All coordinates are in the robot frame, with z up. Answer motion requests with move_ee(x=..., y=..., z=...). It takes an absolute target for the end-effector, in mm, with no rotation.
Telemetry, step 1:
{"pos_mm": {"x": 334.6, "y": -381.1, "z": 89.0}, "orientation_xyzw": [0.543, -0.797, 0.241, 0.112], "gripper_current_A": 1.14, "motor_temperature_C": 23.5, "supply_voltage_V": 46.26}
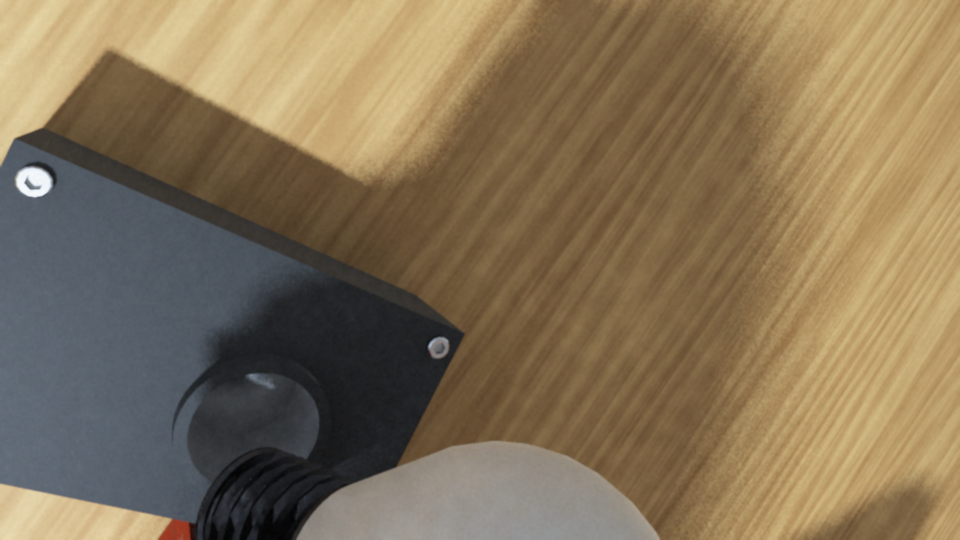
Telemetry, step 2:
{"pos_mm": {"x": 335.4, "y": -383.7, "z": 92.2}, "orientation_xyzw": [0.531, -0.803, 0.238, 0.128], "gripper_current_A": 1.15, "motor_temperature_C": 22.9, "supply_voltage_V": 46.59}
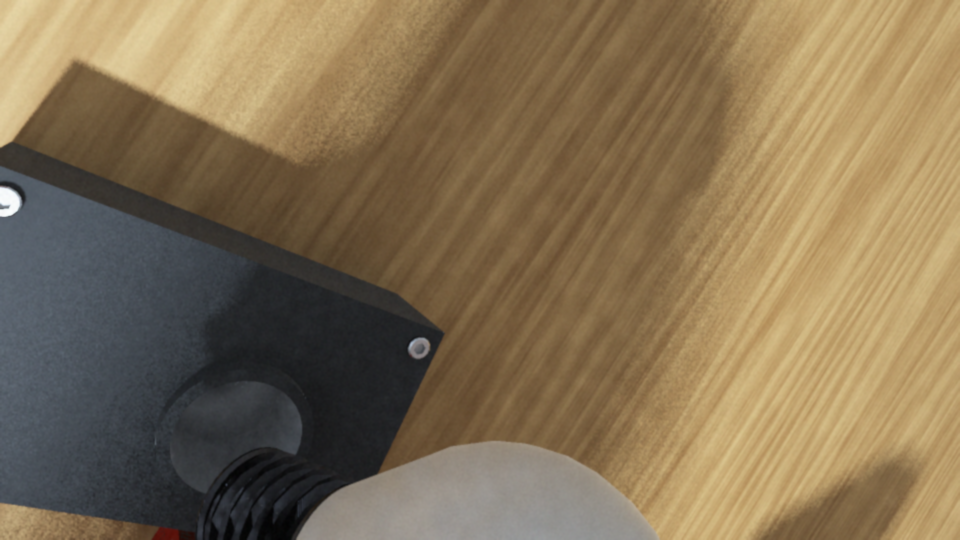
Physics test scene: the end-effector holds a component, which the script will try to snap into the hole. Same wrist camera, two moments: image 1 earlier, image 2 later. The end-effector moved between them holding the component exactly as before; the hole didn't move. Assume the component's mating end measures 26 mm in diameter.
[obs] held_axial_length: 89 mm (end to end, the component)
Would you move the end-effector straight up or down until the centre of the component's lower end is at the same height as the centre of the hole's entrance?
move_ee(x=335.4, y=-383.7, z=80.3)
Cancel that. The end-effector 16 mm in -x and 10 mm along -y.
move_ee(x=319.4, y=-393.7, z=92.2)
